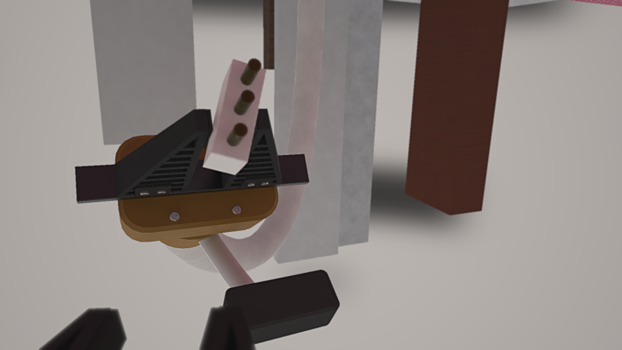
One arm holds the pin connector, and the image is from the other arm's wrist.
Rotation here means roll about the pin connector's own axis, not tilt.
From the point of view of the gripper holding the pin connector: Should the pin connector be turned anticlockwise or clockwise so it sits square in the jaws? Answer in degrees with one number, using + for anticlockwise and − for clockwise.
-18
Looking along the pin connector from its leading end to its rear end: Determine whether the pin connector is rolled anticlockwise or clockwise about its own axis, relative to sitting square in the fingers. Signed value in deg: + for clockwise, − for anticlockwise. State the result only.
18
